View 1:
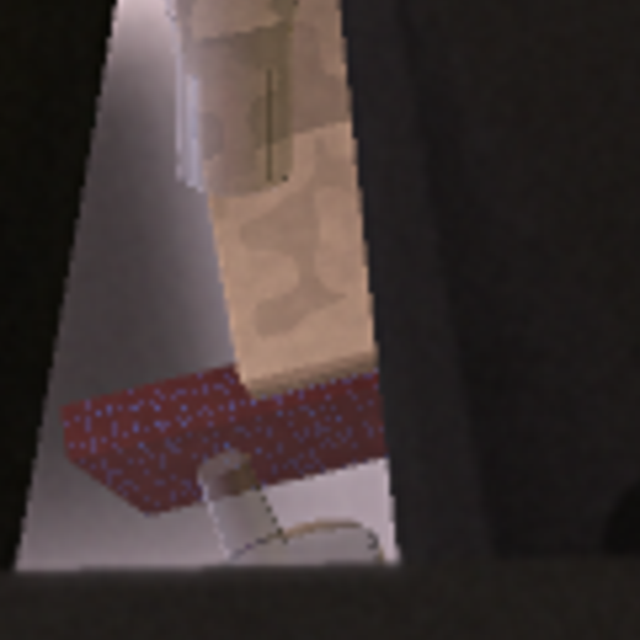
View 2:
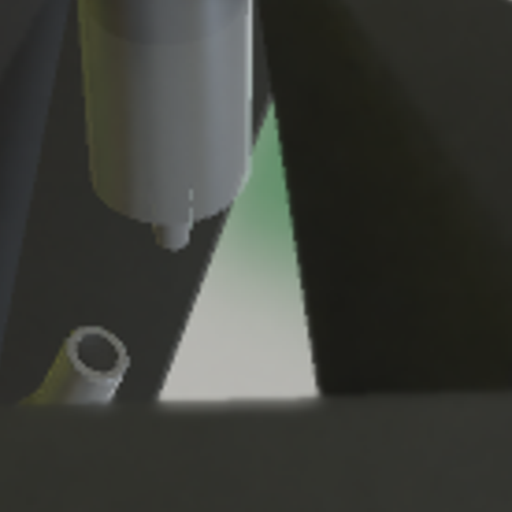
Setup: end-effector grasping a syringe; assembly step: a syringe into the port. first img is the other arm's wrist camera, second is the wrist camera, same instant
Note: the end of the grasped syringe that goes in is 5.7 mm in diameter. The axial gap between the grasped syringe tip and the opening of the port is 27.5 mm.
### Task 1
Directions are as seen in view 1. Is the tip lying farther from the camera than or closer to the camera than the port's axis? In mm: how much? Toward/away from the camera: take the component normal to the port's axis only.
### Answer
Closer, 2 mm
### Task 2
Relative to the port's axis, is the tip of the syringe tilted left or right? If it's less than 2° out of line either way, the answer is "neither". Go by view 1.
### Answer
Left
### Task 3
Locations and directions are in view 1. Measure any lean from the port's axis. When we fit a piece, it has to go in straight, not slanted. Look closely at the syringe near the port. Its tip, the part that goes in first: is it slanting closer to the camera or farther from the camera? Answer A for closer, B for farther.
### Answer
B
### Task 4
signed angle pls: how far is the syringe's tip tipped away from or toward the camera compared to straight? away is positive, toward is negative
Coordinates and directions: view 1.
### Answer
+9.9°
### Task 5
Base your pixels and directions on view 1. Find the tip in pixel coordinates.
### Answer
(221, 464)
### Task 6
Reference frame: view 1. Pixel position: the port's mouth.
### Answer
(234, 174)
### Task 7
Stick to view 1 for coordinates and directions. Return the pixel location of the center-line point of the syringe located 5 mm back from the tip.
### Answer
(242, 513)
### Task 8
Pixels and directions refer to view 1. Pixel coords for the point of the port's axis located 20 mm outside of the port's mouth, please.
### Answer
(236, 379)
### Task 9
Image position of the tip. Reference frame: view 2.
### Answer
(172, 237)
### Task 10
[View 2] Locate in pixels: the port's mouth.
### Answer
(97, 352)
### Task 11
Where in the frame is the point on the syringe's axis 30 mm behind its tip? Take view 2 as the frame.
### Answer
(167, 58)
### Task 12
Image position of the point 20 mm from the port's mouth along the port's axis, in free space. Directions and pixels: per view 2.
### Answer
(147, 261)
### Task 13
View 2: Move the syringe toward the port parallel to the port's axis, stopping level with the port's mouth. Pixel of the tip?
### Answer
(101, 365)
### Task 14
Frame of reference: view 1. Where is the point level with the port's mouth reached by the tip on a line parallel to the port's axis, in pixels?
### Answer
(217, 182)
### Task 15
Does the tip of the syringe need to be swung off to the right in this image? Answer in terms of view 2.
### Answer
No.
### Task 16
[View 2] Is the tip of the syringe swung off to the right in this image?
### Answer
Yes.
